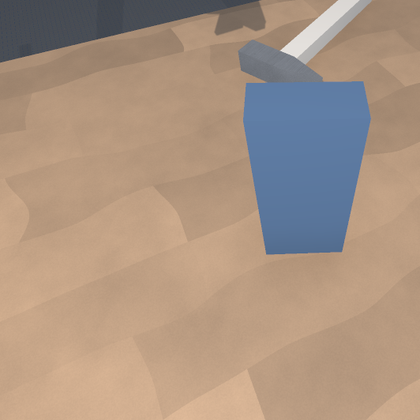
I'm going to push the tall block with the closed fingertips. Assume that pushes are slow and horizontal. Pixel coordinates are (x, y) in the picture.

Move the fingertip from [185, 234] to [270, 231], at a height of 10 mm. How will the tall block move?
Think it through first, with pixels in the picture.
In the picture, it goes mostly right.
The center of mass is at [304, 186]. Projected to the push's height, it's at [303, 230].
The push's line passes through the center of mass.
Pushing right, through the center of mass, slides it with almost no turn.
Answer: It slides along with almost no turn.
